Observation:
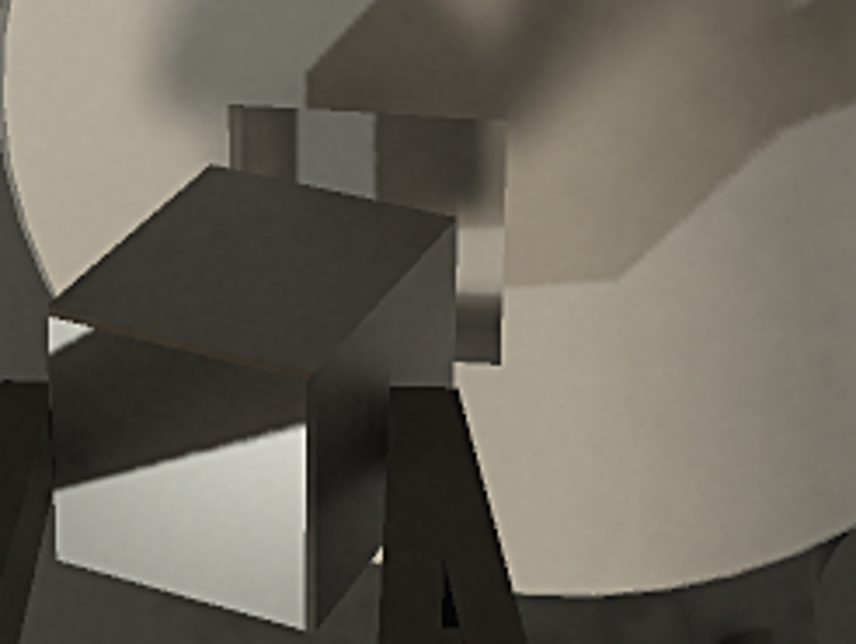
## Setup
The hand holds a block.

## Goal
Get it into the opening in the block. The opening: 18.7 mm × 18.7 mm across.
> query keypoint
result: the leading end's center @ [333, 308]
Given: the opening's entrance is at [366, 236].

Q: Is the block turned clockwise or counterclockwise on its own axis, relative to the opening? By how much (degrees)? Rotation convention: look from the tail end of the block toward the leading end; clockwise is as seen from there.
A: 0°

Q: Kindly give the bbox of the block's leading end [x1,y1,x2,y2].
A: [213, 161, 460, 454]

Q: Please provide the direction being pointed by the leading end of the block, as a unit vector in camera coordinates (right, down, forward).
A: [0.39, -0.32, 0.86]

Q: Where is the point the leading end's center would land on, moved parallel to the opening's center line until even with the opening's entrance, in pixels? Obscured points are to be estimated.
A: [351, 243]
